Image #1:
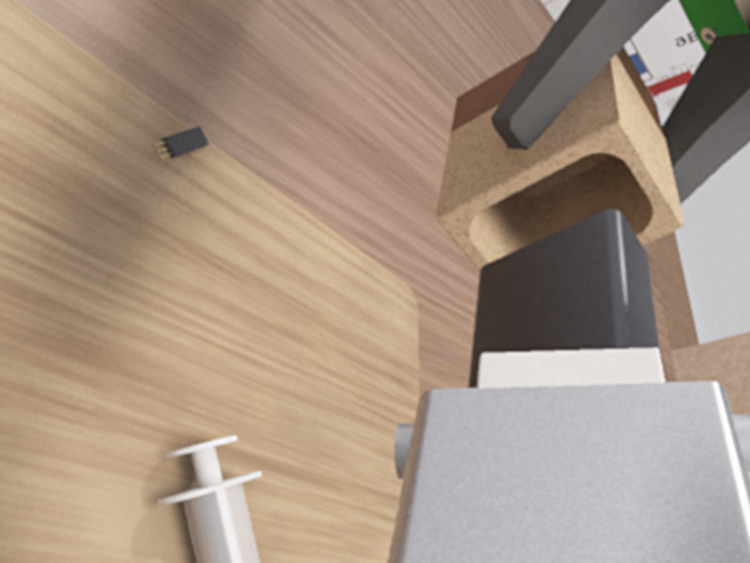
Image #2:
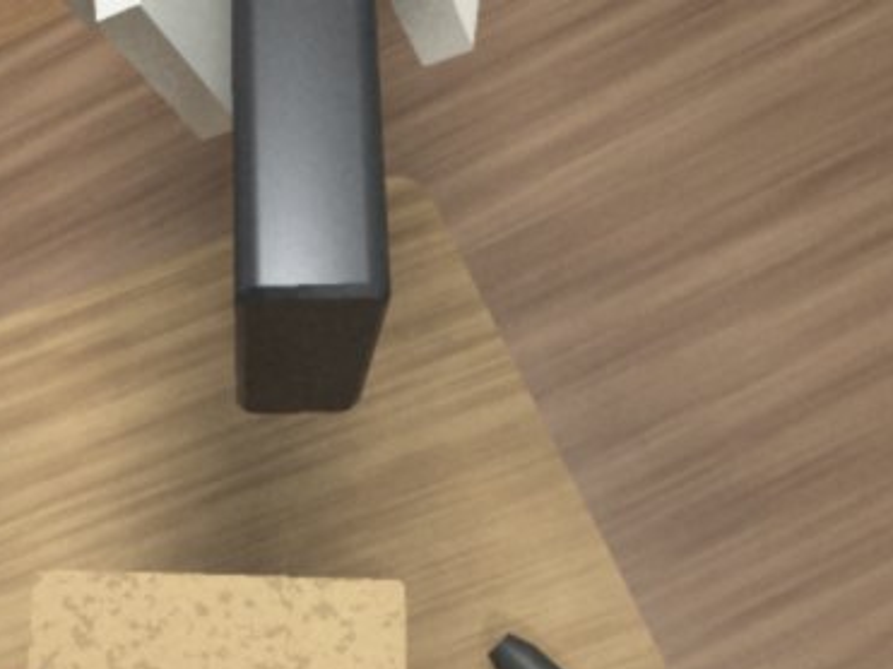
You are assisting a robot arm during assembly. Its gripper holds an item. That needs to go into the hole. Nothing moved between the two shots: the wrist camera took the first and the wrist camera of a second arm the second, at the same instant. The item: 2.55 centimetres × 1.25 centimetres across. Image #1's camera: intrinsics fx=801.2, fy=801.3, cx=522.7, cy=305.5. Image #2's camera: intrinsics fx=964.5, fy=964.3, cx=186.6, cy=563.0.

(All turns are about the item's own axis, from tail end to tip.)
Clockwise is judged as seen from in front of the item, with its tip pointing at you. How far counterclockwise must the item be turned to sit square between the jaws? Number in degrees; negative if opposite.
27

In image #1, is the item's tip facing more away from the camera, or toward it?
Away
